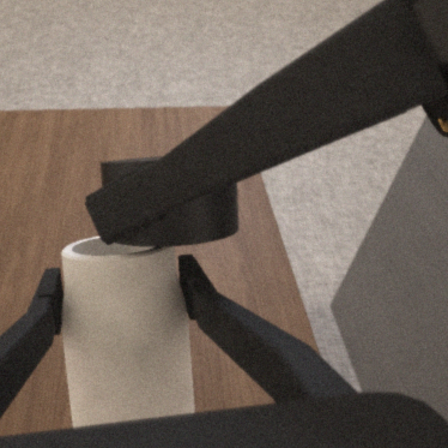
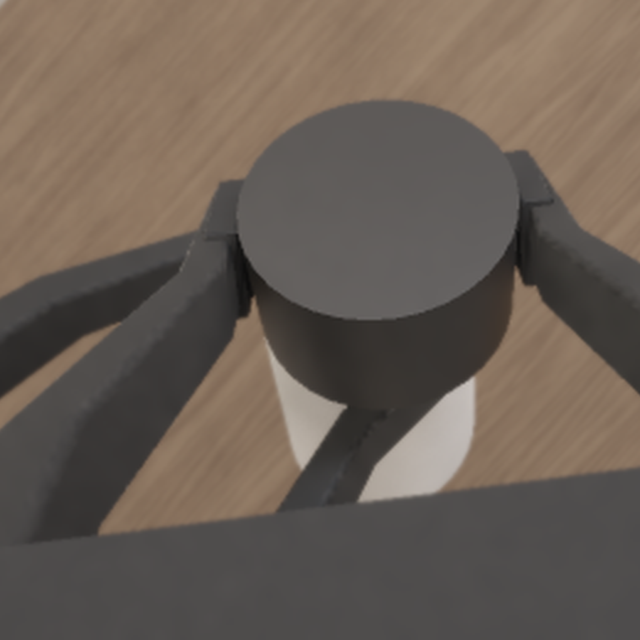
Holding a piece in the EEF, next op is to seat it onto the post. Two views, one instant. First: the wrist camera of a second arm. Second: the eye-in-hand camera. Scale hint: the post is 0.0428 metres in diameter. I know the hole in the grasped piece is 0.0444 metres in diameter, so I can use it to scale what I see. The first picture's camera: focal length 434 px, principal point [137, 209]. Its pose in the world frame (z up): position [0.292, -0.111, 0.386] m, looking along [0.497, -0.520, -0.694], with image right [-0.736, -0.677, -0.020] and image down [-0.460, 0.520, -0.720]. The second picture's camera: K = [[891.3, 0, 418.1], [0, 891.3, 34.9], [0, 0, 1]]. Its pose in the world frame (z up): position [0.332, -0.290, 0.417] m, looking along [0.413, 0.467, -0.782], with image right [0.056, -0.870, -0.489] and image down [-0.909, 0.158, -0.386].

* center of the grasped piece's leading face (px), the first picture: [171, 231]
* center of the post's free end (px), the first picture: [117, 243]
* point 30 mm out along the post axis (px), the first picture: [110, 164]
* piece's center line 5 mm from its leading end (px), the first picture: [171, 218]
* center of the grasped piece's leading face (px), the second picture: [386, 289]
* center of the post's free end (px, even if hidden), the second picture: [359, 220]
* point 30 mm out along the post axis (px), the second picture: [347, 117]
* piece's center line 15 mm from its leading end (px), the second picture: [382, 240]
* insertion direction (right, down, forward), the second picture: [0.03, 0.78, 0.62]
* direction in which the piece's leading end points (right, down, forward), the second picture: [0.03, 0.77, 0.63]
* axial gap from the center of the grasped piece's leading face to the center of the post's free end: 4.1 mm
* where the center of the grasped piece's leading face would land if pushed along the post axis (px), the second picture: [388, 302]
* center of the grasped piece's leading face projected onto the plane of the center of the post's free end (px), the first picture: [172, 242]
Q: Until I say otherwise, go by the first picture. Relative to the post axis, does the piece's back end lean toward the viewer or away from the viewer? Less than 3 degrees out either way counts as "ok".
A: ok
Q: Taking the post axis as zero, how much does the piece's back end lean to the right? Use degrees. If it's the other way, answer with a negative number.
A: 1
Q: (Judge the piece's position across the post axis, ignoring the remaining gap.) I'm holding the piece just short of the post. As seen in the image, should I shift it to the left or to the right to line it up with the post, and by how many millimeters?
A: To the left, 20.6 mm
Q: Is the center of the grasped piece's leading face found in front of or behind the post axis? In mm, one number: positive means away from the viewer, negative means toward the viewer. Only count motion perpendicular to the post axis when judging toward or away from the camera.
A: -5.9
